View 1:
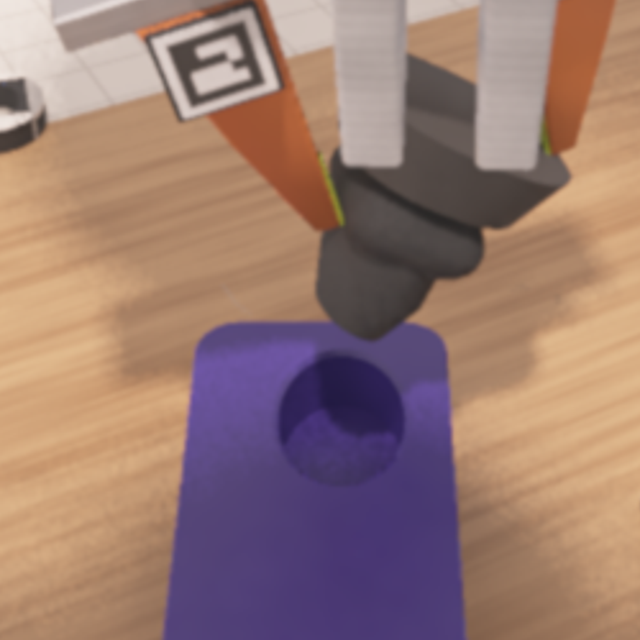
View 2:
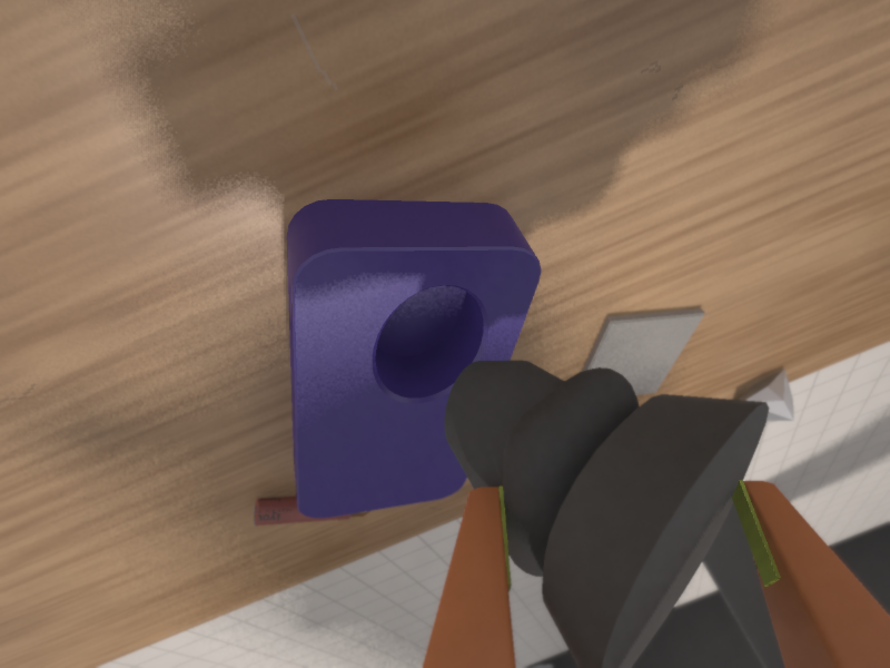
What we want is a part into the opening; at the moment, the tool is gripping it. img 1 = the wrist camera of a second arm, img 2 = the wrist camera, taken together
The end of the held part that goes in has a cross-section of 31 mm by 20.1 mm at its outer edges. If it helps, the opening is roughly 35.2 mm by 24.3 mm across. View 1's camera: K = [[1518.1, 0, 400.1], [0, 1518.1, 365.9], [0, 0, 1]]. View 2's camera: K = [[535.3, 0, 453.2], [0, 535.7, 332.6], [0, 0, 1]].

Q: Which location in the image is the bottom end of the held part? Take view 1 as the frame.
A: (349, 309)
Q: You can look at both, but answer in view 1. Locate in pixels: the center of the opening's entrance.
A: (341, 414)
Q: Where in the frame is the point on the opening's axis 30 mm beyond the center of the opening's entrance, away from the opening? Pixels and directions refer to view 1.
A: (340, 294)
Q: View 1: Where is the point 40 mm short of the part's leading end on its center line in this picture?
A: (451, 121)
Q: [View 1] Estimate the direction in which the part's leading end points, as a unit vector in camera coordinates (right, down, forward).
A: [-0.45, 0.80, 0.40]
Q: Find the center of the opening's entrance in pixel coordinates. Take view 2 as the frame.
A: (431, 350)
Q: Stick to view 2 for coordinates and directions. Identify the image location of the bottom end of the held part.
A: (471, 408)
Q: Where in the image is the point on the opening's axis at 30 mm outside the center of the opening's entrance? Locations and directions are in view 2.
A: (470, 466)
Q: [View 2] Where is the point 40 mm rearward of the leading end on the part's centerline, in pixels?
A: (671, 543)
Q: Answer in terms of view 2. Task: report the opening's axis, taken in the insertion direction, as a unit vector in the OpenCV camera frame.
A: [-0.27, -0.69, 0.67]
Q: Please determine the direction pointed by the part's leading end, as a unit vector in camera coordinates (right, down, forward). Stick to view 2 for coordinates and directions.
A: [-0.69, -0.40, 0.60]
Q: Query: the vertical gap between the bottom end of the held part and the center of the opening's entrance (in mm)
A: 21.4 mm
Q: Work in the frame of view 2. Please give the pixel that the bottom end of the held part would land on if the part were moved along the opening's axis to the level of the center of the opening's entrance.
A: (442, 330)
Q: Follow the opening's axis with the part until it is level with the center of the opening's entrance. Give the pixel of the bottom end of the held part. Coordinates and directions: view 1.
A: (350, 392)
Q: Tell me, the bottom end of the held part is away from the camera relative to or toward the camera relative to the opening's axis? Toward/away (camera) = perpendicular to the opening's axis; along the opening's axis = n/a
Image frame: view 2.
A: Toward
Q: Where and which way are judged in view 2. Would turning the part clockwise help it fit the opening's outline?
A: Yes.
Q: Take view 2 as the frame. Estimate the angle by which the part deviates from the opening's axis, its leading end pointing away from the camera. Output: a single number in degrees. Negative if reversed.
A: 3
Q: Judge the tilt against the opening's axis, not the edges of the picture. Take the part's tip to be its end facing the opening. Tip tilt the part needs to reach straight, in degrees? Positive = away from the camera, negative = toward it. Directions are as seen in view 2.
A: -3°
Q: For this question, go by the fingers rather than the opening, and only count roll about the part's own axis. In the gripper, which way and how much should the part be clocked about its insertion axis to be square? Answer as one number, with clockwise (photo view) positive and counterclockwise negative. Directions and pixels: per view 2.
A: 3°
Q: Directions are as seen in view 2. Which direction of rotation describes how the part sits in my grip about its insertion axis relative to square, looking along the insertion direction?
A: Counterclockwise
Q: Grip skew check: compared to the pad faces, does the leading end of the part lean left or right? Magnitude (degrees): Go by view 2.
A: Left, 43°
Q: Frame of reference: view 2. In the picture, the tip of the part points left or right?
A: left
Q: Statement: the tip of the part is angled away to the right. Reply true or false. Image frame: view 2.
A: false
